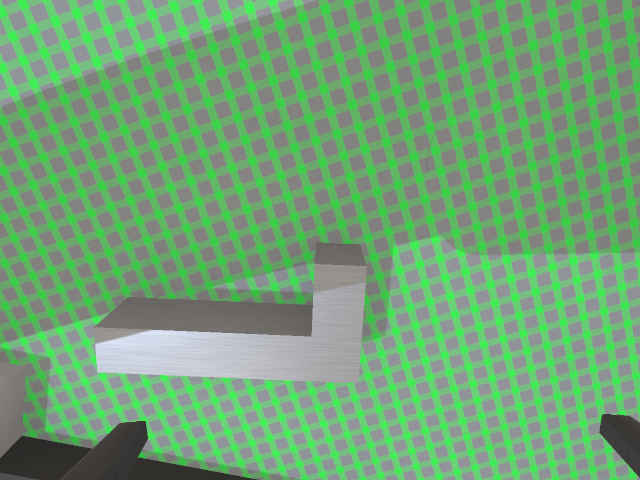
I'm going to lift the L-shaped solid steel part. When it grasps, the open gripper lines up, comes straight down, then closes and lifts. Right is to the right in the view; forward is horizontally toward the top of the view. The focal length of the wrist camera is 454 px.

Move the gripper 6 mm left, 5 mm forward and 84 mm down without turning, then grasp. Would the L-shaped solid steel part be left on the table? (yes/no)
no
